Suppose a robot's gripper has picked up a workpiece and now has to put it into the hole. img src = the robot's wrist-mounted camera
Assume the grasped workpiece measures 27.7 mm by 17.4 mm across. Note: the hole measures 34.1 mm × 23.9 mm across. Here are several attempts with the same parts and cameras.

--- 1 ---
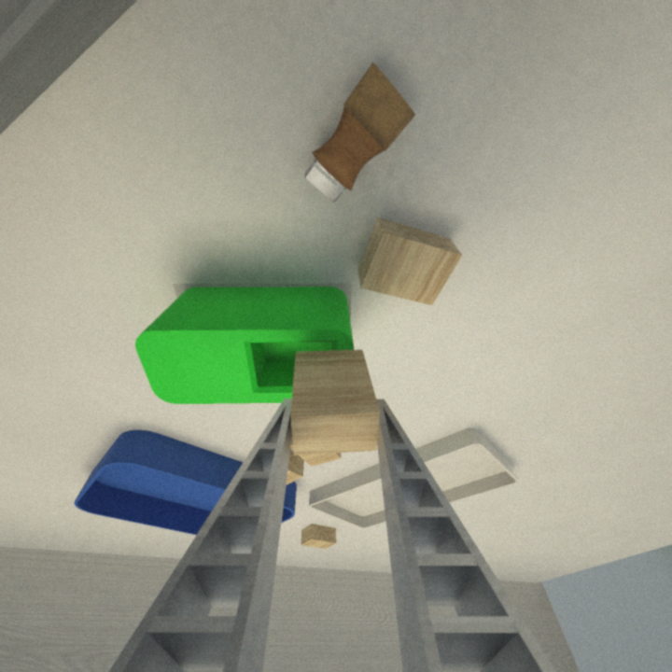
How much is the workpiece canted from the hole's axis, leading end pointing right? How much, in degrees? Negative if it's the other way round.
-2.4

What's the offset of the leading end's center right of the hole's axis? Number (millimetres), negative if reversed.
+16

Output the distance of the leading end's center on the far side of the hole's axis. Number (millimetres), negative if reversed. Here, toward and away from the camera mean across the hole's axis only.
-2

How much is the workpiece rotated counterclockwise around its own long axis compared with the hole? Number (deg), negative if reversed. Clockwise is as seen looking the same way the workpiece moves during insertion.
0.0

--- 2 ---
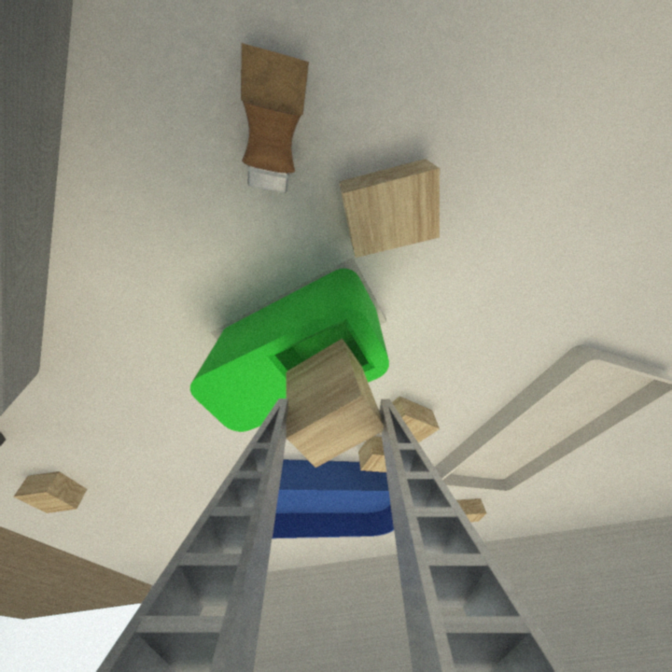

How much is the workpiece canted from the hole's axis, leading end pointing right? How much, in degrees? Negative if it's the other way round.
-7.8

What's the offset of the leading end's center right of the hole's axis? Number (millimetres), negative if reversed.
+1

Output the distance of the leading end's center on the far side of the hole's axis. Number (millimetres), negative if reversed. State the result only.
+2

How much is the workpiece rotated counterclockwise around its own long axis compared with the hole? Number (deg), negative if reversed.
+2.0

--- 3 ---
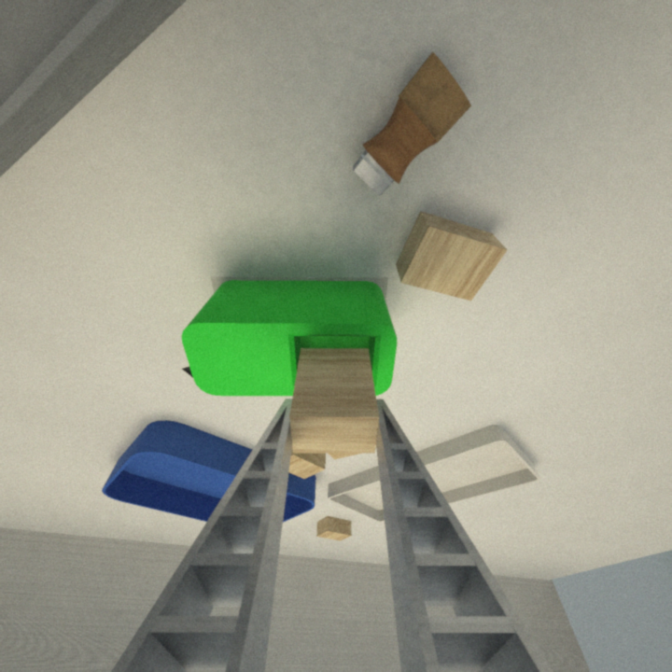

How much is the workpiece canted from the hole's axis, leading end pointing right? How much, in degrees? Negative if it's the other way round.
0.0

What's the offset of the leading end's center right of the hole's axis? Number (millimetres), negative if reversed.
0

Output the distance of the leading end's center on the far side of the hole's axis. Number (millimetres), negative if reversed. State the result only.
0

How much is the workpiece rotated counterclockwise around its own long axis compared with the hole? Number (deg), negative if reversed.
0.0

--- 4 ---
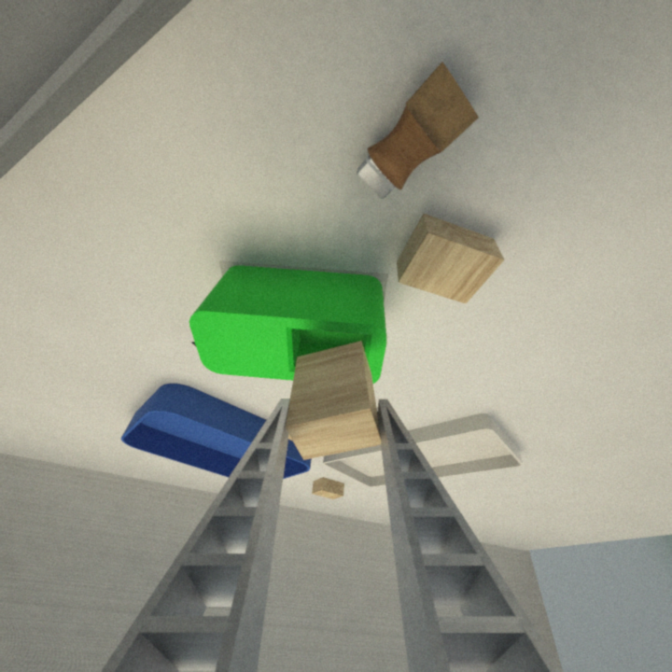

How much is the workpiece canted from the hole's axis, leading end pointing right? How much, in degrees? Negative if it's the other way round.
-3.7

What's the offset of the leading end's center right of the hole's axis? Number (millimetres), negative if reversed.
+4

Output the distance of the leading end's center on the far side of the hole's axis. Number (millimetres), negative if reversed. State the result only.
-5

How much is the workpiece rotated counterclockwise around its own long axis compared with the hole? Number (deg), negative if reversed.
+19.8

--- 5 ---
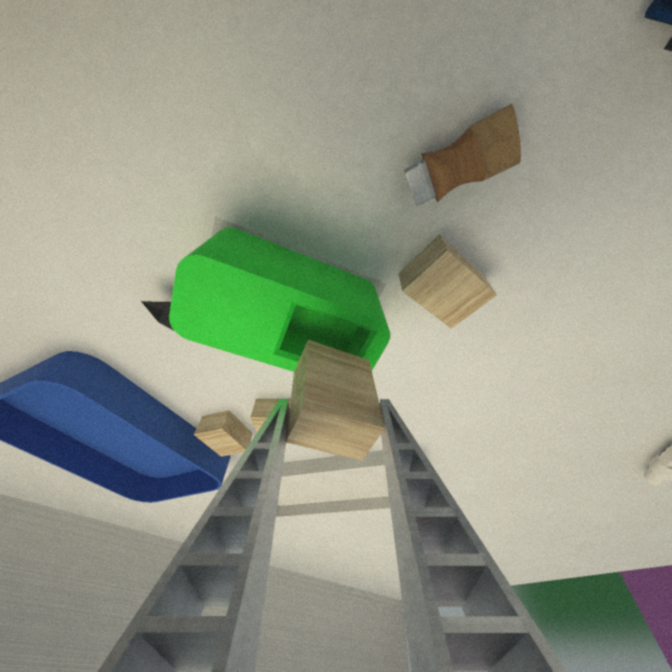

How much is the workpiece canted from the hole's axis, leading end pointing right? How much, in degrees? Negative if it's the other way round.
-1.4

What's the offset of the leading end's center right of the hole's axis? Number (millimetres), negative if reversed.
+3

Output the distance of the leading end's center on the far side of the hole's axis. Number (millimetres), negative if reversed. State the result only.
+7

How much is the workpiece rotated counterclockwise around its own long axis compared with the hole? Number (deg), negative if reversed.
-1.1

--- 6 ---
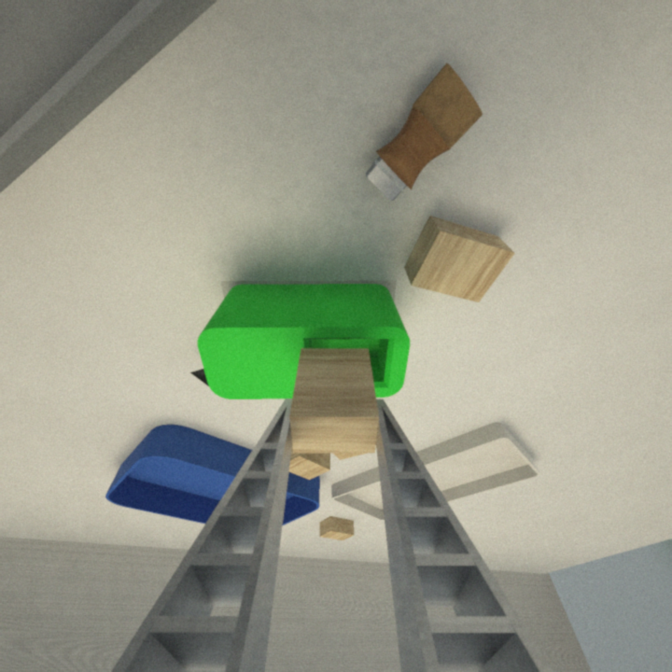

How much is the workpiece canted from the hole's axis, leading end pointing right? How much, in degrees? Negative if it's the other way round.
+1.4

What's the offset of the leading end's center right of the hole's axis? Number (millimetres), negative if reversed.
-6

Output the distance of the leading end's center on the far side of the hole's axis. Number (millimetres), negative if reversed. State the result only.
-3

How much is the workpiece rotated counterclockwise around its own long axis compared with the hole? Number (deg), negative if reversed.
0.0

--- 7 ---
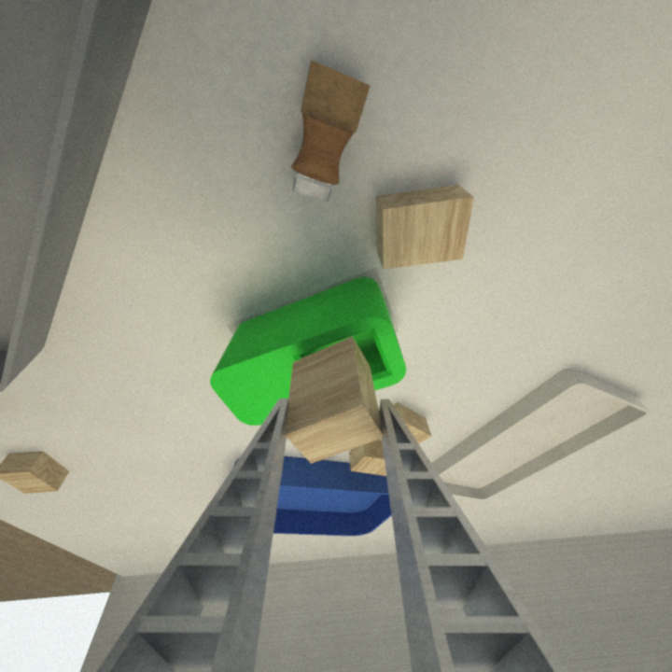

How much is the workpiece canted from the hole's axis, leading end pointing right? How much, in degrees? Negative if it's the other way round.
-2.3

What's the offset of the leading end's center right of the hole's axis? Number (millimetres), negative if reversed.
-5

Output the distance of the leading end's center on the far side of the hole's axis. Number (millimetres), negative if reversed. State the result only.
-6

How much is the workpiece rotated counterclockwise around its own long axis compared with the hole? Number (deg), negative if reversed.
+4.8

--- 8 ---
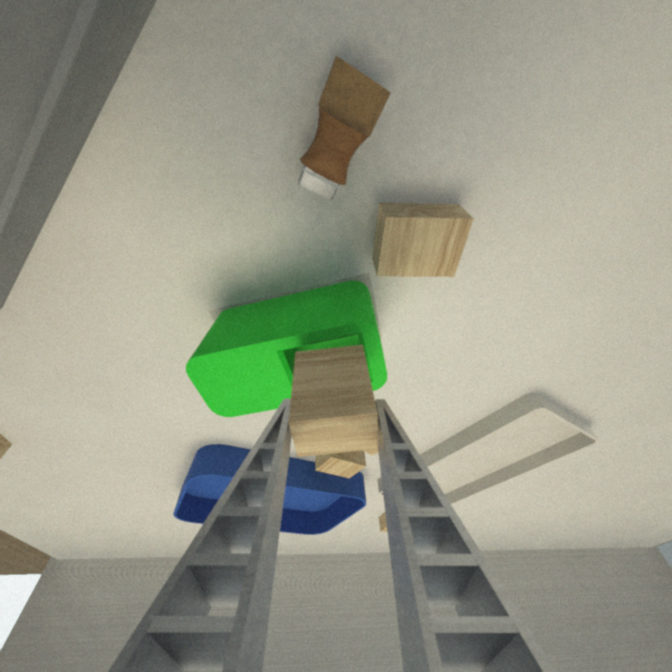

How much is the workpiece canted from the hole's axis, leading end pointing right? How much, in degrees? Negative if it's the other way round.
-2.8

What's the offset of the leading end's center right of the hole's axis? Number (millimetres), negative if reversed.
+2

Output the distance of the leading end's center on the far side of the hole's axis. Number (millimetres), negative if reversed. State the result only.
-5

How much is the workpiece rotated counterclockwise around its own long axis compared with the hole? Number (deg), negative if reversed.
-8.5
